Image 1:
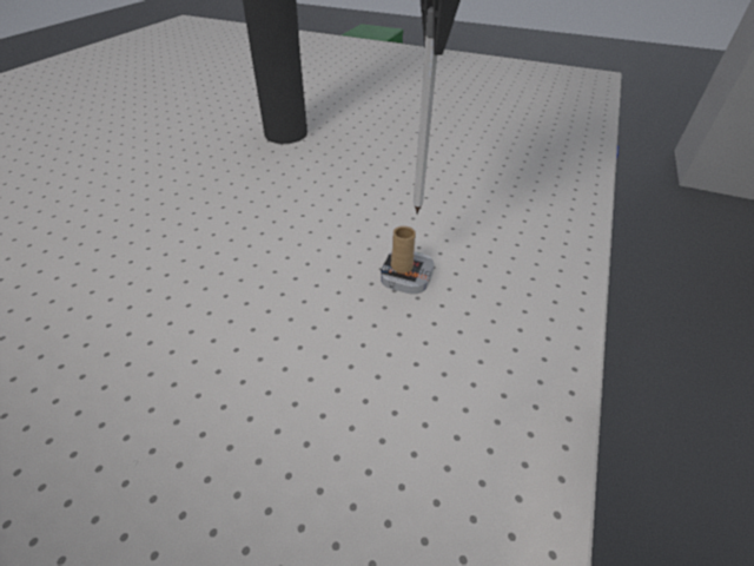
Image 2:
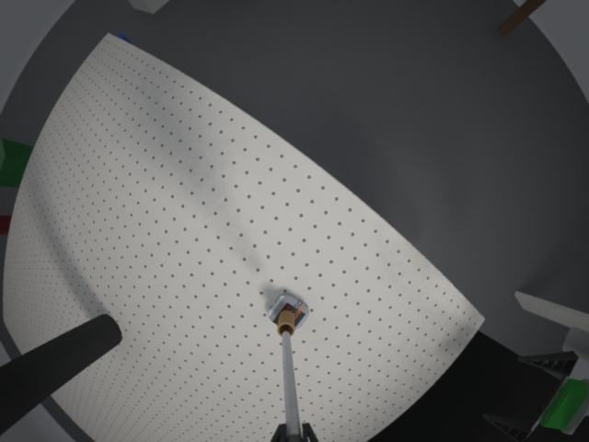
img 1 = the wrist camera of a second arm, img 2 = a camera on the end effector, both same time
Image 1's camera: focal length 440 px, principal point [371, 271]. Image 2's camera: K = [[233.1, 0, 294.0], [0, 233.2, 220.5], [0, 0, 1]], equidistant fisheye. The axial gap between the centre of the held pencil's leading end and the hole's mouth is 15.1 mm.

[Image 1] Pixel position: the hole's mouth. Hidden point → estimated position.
[404, 232]
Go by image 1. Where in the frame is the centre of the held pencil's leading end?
[417, 214]
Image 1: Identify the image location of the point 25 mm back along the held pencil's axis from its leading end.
[419, 186]
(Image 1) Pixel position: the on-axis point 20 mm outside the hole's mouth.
[405, 210]
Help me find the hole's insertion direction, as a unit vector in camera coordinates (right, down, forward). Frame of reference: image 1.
[0.00, 0.74, 0.67]
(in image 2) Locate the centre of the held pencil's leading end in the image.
[285, 329]
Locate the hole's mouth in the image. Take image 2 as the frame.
[285, 330]
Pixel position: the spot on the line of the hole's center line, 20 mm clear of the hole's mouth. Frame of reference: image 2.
[285, 340]
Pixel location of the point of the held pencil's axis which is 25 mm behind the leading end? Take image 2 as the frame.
[286, 343]
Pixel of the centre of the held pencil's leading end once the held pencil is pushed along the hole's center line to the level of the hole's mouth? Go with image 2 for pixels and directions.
[286, 322]
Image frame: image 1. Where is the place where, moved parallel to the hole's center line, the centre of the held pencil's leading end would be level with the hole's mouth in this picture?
[415, 231]
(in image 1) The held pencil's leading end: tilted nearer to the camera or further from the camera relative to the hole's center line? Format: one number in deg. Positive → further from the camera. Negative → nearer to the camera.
4.1
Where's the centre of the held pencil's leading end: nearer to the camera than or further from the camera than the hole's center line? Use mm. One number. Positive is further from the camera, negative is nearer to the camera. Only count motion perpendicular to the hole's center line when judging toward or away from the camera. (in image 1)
3
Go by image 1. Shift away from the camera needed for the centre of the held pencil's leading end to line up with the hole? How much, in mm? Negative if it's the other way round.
-3
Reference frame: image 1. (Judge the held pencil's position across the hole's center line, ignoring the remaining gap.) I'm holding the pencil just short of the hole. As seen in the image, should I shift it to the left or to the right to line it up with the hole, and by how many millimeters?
To the left, 8 mm
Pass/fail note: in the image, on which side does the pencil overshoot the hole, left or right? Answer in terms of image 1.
Right
